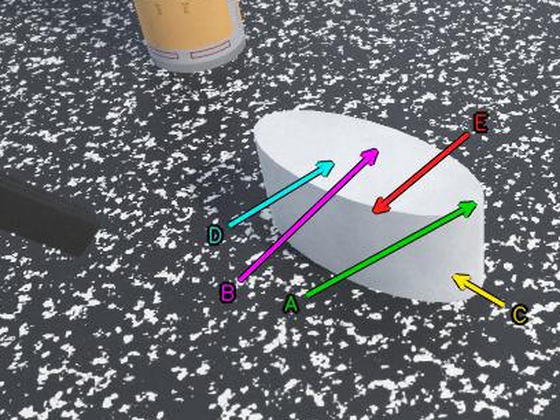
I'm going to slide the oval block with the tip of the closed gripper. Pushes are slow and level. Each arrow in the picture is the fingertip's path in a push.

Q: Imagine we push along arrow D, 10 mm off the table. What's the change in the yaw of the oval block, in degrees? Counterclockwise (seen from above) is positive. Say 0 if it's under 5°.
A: -33
